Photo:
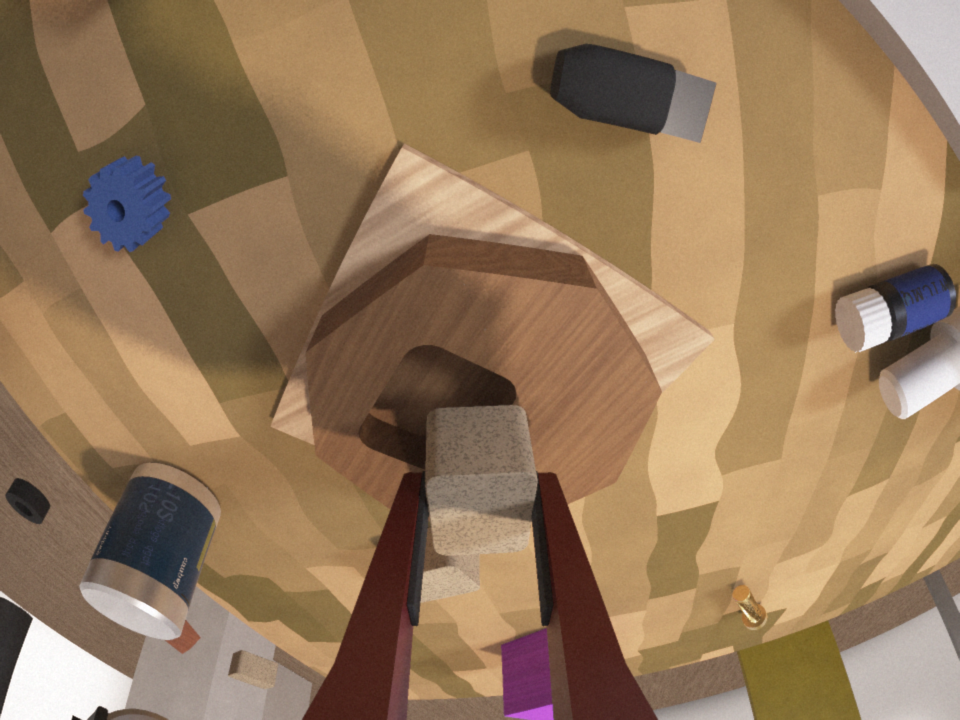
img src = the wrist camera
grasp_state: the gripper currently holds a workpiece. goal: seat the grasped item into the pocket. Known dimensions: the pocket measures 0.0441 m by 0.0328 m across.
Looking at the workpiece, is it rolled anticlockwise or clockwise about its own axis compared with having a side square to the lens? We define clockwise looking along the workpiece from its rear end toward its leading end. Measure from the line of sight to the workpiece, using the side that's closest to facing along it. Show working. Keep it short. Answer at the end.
Across its leading end, its midline runs from [430, 454] to [522, 450]
Square to the camera, that would run from [430, 455] to [522, 449]
So it's rolled about 2° clockwise
=> clockwise

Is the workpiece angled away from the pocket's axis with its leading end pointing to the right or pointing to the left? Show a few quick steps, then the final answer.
Leading end at [476, 452]
20 mm back along its center line: [480, 510]
If it were straight, that would be at [477, 509]
The difference has a component of 3.4 px to the right
At about 3.86 px/mm, that's 3.4 / 3.86 = 0.9 mm
Its rear end leans asin(0.9 / 20) = 3° that way, so its leading end points to the left
=> left

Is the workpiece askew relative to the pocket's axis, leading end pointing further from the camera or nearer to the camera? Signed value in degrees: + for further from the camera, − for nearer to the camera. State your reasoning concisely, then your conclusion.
If it were straight, the workpiece would be seen about 48° from end-on
It's seen about 50° from end-on
Its rear end leans 50 - 48 = 2° further from the camera, so its leading end points nearer to the camera
=> -2

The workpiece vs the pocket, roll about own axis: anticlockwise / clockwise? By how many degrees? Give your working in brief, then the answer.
Across its leading end, its midline runs from [430, 454] to [522, 450]
Matched to the pocket, that would run from [435, 438] to [514, 466]
So it's rolled about 31° anticlockwise
=> anticlockwise, 31 deg

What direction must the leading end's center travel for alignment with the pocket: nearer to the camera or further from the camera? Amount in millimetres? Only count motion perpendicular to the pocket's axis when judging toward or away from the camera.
nearer, 9.3 mm

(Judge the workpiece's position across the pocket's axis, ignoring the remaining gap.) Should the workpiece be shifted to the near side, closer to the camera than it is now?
Yes
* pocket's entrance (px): [433, 416]
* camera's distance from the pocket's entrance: 14.0 cm
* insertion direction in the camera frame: [-0.01, -0.61, 0.79]
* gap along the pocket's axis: 4.8 mm
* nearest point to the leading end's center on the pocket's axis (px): [432, 428]
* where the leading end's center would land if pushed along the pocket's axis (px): [476, 440]
